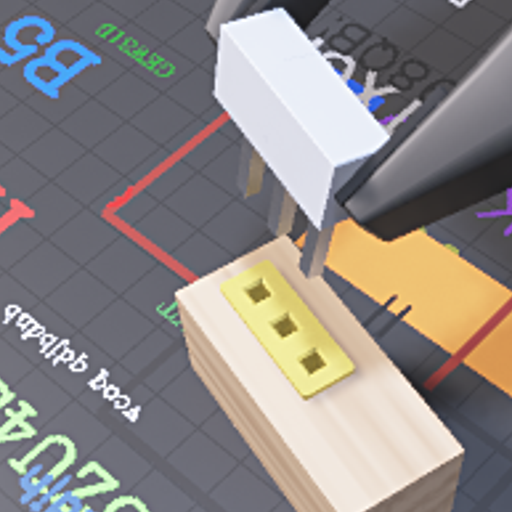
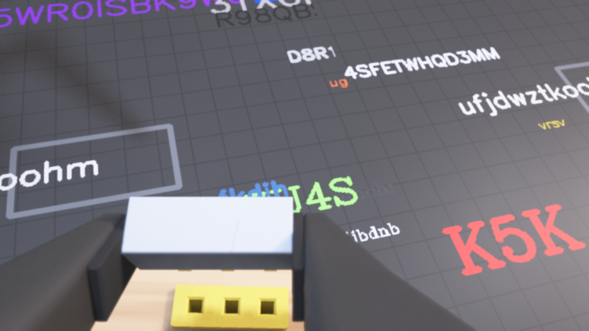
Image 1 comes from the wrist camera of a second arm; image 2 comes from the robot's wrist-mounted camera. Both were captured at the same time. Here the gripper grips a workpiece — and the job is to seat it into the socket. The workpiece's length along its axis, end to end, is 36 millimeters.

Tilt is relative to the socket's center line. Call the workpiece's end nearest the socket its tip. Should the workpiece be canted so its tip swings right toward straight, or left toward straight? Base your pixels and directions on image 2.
Left
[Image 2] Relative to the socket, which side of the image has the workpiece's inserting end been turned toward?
Right
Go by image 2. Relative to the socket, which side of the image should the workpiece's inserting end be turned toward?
Left
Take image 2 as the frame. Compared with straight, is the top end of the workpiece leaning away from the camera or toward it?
Toward
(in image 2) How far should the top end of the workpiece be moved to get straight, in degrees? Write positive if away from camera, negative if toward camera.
+10°
